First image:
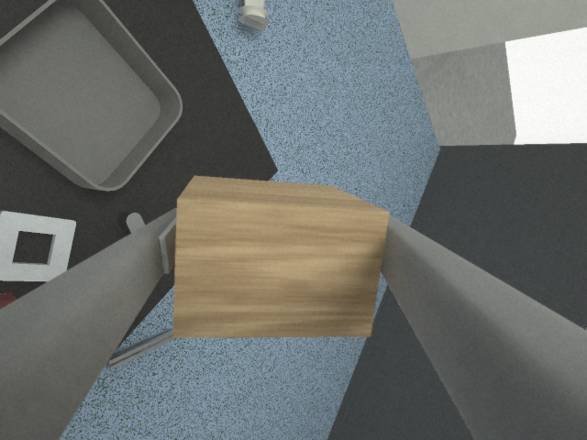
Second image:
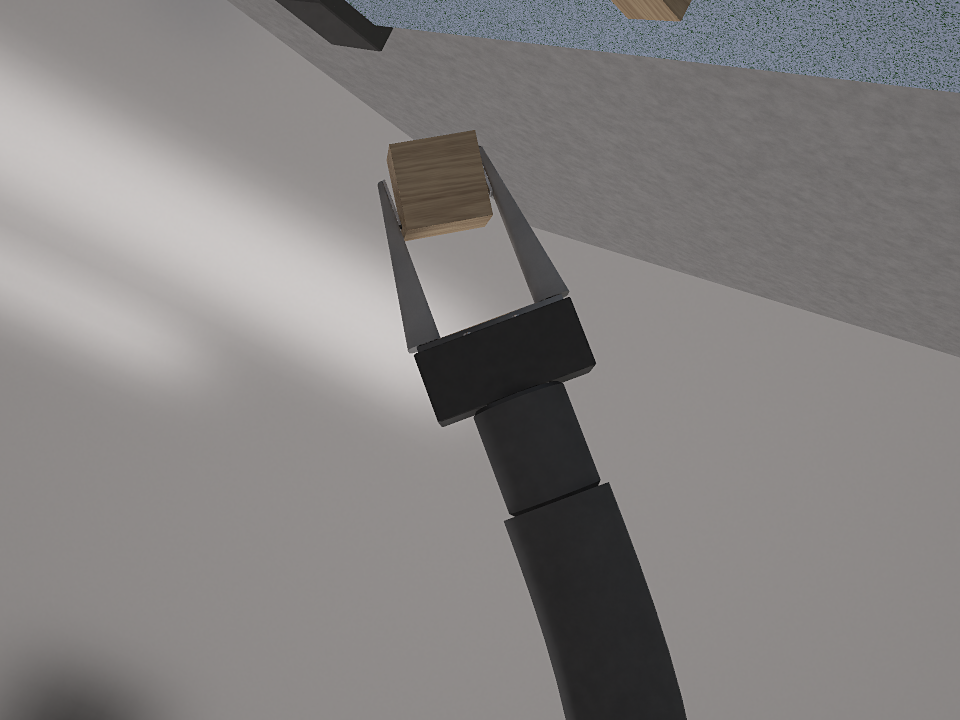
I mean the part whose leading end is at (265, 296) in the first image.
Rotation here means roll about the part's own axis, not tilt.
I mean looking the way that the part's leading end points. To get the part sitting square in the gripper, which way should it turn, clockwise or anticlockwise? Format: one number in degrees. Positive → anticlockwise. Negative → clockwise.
-9
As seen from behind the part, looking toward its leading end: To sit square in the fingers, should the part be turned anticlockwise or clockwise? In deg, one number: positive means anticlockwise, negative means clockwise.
-9
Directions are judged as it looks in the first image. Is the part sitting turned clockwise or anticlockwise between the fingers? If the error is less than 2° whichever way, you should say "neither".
Anticlockwise
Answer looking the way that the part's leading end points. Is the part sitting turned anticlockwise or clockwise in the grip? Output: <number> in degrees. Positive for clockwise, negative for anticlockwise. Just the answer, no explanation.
-9
